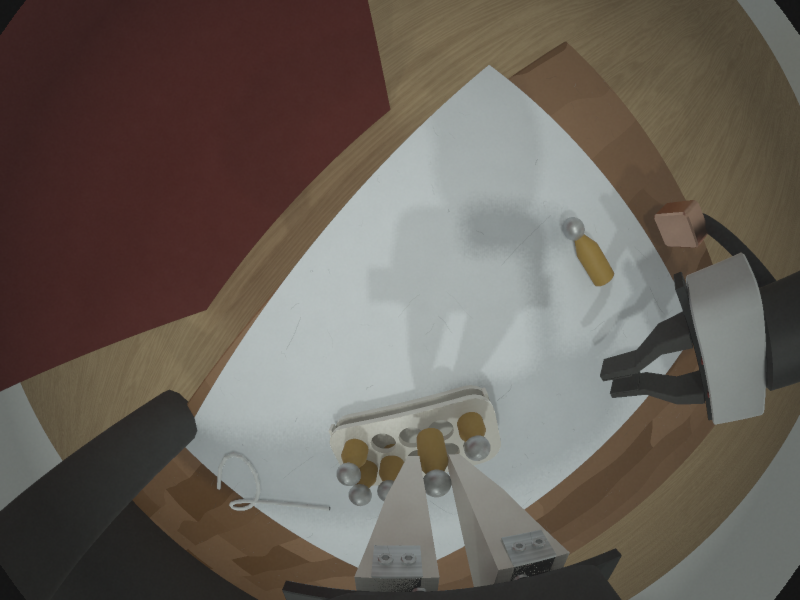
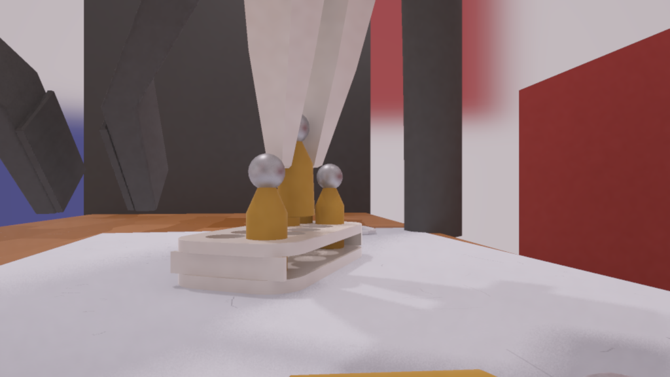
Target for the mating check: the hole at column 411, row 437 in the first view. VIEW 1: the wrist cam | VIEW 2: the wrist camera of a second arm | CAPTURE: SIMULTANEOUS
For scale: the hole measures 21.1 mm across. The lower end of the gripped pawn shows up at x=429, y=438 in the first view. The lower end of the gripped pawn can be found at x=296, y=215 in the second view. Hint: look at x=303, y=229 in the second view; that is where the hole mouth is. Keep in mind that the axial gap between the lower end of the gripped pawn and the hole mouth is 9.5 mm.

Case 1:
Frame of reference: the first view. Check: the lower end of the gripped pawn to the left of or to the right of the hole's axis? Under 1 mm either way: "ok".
right
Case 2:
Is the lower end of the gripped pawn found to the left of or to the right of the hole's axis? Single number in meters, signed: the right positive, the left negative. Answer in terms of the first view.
0.0144
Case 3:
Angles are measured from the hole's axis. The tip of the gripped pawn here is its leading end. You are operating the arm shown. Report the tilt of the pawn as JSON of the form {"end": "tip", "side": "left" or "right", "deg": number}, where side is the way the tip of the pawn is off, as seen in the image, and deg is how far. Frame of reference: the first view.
{"end": "tip", "side": "left", "deg": 2.9}
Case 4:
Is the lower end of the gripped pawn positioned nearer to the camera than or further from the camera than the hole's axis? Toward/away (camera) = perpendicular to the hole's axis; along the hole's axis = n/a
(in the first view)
nearer
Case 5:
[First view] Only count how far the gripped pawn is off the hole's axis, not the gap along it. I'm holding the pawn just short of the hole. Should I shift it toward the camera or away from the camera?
I should shift it away from the camera.
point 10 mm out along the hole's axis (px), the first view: x=411, y=445
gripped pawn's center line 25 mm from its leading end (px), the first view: x=432, y=458
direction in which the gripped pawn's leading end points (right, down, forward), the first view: [0.00, -0.18, 0.98]
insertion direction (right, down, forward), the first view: [0.05, -0.17, 0.98]
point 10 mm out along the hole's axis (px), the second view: x=303, y=213
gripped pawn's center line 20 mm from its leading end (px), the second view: x=295, y=181
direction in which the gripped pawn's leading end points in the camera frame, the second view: [0.04, 1.00, 0.04]
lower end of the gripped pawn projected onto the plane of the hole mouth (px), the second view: x=296, y=232
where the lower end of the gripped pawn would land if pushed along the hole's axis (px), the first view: x=429, y=431
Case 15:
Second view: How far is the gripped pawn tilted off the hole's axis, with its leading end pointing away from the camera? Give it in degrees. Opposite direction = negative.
2.0
